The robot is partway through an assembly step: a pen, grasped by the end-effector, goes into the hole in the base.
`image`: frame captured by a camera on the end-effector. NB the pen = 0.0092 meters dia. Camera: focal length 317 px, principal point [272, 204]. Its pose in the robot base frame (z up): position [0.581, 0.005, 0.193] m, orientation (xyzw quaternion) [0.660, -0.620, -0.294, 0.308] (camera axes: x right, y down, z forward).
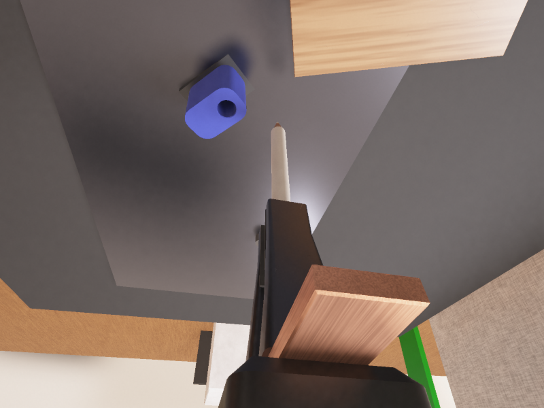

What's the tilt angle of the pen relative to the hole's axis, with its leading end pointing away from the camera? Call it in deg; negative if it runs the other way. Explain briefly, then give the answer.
If it were straight, the pen would be seen about 33° from end-on
It's seen about 27° from end-on
Its tail end leans 33 - 27 = 6° closer to the camera, so its leading end points farther from the camera
Answer: 6

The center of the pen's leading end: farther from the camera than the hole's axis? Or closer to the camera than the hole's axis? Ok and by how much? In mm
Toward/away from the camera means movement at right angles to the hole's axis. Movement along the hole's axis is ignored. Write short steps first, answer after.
Leading end at [277, 122], hole at [226, 109]
Gap along the axis ≈ 0.2 mm
Pushed straight in, it lands at [277, 122]
Its miss has a component of 16.6 px farther from the camera
Scale that way ≈ 1.32 px/mm
Offset = 16.6 / 1.32 = 12.6 mm
Answer: 12.6 mm farther

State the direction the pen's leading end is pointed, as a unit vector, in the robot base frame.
[-0.15, 0.01, -0.99]

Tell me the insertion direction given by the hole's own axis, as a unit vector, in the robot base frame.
[-0.07, 0.09, -0.99]

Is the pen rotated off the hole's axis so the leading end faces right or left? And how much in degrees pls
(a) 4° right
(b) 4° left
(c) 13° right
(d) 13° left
a

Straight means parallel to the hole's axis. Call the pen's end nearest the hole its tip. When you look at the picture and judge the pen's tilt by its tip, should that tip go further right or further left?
The tip should go further left.

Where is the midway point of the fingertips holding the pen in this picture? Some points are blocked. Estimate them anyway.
[281, 220]

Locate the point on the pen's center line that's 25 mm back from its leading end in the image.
[278, 141]

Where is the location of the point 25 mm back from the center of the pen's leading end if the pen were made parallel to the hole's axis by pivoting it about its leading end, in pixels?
[281, 143]

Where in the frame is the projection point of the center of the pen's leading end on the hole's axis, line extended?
[226, 109]
